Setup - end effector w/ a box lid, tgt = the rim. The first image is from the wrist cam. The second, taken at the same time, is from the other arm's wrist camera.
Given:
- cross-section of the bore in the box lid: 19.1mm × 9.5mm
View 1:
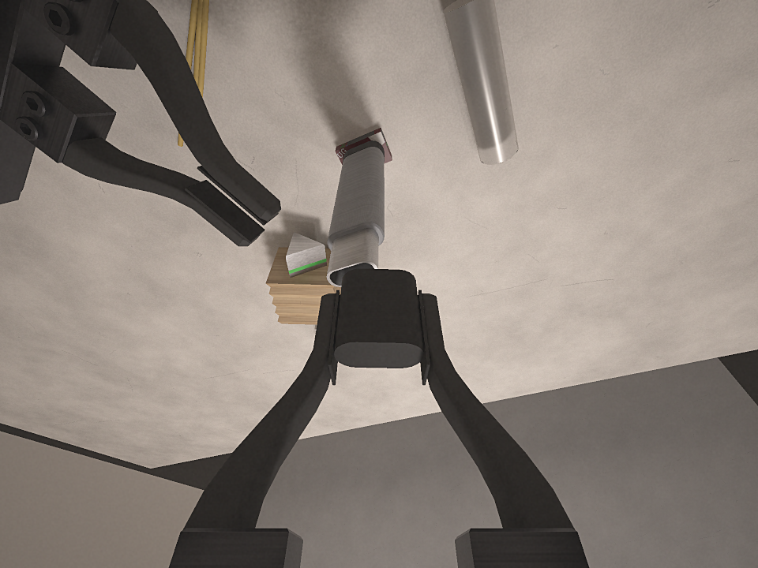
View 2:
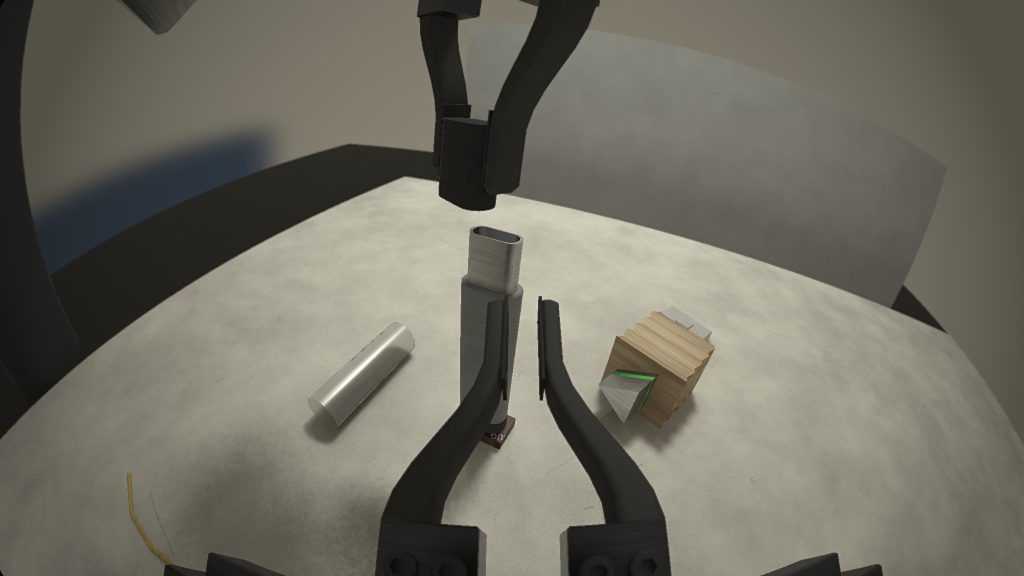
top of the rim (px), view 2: (496, 234)
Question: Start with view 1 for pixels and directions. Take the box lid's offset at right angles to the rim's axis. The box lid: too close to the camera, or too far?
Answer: Too close
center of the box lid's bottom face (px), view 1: (379, 282)
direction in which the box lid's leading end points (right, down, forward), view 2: [-0.13, 0.86, 0.50]
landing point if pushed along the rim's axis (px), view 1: (379, 261)
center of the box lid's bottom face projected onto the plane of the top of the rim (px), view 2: (464, 228)
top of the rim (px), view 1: (352, 274)
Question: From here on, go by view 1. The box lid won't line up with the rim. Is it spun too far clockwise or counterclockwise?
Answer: It's spun 25° too far clockwise.
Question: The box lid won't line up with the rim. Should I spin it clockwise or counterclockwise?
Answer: Spin it 25° counterclockwise.
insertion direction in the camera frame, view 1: [0.01, -0.71, 0.70]
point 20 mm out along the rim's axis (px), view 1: (347, 323)
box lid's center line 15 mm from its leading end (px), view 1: (379, 325)
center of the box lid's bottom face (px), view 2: (465, 200)
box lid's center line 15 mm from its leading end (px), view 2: (469, 151)
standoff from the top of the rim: 9 mm
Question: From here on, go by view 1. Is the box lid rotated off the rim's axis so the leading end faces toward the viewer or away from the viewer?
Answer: toward
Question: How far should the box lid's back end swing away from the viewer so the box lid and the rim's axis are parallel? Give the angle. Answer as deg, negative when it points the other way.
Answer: -2
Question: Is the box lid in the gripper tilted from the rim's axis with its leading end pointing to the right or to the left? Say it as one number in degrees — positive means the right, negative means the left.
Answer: -1
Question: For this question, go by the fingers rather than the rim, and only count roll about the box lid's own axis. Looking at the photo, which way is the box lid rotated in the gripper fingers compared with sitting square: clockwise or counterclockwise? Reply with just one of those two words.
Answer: clockwise
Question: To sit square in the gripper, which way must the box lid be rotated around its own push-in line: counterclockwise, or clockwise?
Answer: It must be rotated counterclockwise, by 2 degrees.
